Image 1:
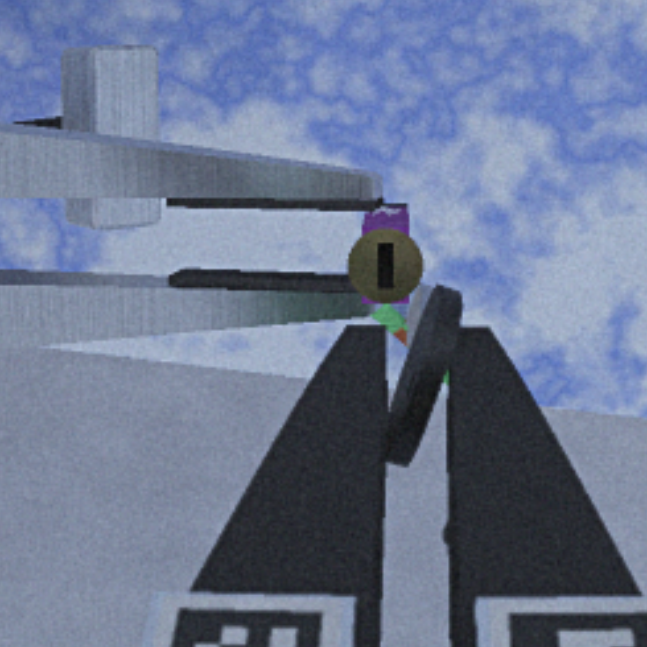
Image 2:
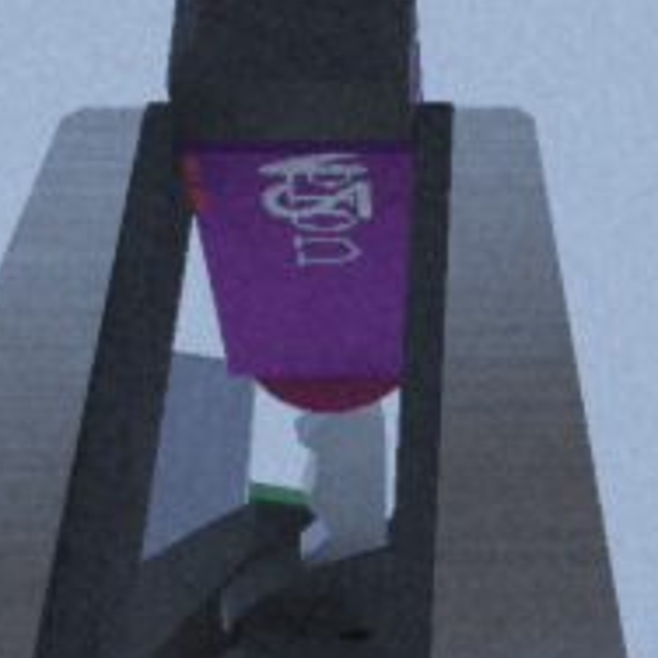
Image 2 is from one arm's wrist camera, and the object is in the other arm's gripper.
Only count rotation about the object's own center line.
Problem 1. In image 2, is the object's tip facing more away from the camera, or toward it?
Toward
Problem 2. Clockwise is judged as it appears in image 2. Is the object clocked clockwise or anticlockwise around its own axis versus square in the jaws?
Anticlockwise
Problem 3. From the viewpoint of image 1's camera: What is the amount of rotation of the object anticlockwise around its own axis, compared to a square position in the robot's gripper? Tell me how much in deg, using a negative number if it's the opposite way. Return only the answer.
-19
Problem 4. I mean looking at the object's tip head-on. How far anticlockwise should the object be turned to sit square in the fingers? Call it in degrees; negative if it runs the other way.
-19
